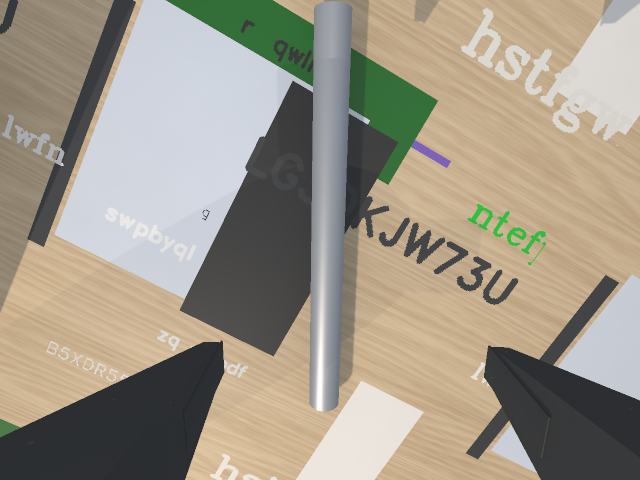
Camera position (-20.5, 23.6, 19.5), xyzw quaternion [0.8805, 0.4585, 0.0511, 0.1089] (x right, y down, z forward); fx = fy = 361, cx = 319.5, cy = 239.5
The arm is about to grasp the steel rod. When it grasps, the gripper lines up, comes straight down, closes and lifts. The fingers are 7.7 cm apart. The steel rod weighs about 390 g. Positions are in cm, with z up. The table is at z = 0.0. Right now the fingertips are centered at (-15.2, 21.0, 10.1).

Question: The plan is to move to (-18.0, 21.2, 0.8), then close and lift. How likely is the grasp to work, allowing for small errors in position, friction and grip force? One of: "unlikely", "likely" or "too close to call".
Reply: likely
